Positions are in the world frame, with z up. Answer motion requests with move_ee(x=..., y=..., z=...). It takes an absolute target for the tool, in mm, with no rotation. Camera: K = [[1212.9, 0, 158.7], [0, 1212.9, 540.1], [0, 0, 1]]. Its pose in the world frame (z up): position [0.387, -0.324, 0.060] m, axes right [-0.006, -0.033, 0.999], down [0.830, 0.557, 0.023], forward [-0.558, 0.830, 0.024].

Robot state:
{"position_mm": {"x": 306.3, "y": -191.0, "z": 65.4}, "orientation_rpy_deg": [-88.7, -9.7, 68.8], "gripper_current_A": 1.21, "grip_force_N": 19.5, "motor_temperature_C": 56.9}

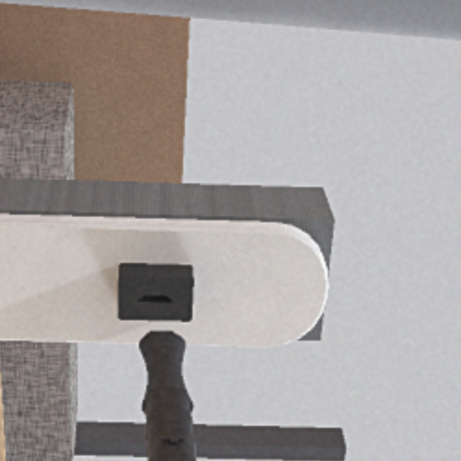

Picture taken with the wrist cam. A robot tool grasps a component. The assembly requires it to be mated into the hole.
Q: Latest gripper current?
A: 1.21 A
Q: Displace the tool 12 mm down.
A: move_ee(x=306.3, y=-191.0, z=53.4)
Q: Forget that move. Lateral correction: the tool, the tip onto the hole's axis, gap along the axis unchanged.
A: move_ee(x=305.6, y=-192.8, z=64.3)
